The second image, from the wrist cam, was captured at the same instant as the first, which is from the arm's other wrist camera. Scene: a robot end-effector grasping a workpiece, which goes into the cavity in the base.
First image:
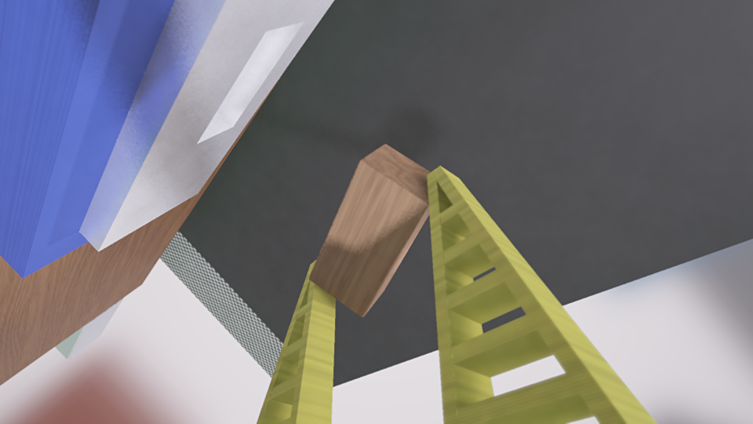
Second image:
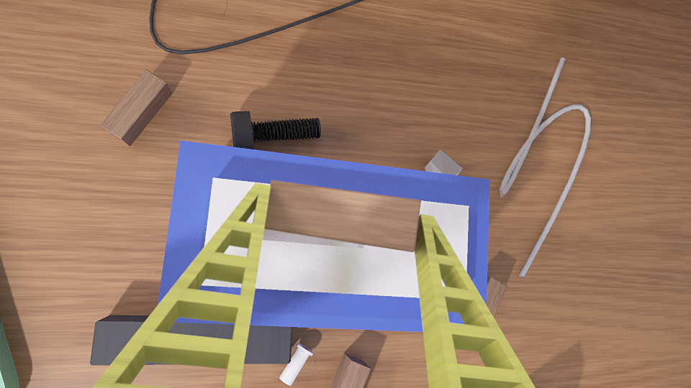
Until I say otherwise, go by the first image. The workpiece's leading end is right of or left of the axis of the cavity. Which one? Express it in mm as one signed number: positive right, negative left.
-3.6
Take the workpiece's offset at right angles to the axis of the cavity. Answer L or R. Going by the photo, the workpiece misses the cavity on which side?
L
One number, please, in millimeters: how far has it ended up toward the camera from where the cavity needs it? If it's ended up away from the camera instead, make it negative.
-3.4 mm
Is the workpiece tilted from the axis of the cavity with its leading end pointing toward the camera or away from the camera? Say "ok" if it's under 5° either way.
away
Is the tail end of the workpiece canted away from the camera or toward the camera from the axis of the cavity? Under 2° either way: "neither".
toward
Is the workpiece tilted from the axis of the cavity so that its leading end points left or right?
left
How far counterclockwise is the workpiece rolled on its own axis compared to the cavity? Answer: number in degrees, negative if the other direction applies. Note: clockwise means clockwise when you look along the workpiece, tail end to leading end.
-4
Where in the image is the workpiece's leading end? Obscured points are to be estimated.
(344, 214)
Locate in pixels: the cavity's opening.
(246, 87)
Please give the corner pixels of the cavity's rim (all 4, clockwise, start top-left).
(266, 31), (304, 21), (233, 126), (196, 144)
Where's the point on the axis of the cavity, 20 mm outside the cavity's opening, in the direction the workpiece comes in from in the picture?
(291, 137)
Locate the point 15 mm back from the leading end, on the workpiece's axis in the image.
(383, 240)
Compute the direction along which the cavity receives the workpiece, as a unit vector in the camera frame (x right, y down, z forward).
[-0.66, -0.75, -0.07]
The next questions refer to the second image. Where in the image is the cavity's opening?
(314, 226)
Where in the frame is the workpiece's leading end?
(348, 220)
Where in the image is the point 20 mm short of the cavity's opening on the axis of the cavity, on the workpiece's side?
(322, 223)
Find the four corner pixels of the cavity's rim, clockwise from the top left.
(263, 203), (366, 213), (363, 248), (259, 239)
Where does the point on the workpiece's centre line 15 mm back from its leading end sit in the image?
(343, 216)
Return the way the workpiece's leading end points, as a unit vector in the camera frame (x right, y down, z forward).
[0.13, 0.14, 0.98]
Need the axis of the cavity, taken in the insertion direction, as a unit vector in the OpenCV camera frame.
[-0.23, 0.13, 0.97]
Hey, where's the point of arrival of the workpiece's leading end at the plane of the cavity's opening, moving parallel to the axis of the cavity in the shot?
(325, 227)
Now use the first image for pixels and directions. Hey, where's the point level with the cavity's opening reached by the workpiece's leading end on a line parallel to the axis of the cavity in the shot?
(240, 97)
